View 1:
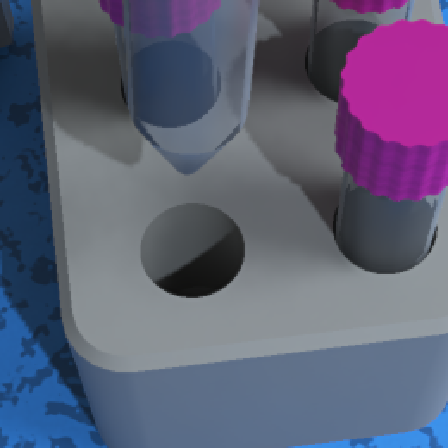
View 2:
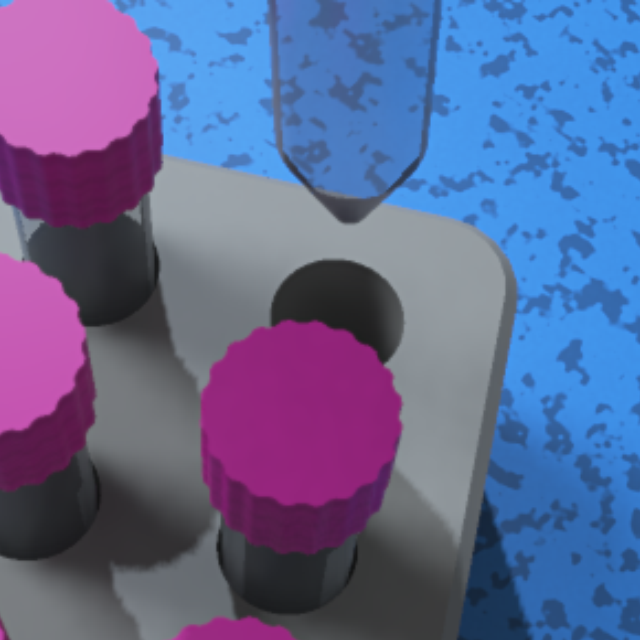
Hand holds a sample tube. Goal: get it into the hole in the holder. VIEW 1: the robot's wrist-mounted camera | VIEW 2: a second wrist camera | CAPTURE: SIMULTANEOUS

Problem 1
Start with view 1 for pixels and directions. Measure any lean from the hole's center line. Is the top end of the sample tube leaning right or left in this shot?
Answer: Right.
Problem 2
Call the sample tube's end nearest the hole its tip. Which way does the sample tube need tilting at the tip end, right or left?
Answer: Right
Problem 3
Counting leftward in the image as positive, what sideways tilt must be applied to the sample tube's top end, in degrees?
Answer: 3.5°
